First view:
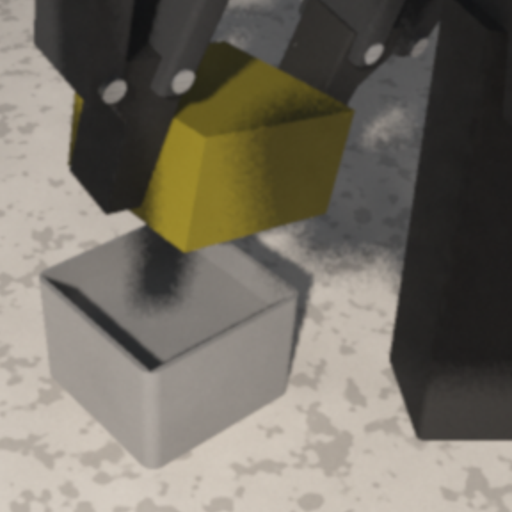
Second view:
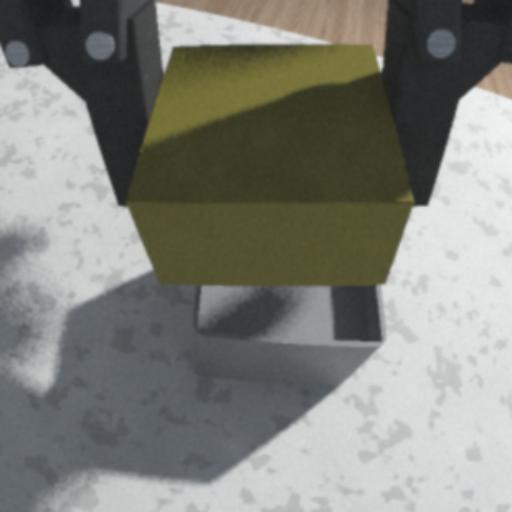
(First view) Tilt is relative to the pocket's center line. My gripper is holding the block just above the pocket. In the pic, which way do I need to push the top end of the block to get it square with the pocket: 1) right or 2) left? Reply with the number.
2
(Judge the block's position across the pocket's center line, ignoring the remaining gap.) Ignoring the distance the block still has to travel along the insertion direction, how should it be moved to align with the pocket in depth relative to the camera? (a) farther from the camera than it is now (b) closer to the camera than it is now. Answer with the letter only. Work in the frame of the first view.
b
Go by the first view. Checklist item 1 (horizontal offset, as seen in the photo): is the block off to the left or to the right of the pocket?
Right
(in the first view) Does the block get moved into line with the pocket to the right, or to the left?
left
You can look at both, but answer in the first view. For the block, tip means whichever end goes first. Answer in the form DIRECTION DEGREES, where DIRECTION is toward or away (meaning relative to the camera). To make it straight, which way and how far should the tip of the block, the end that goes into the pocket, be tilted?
away 6
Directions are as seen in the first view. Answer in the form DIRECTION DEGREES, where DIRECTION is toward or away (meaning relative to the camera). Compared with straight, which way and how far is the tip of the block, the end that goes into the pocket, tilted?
toward 6
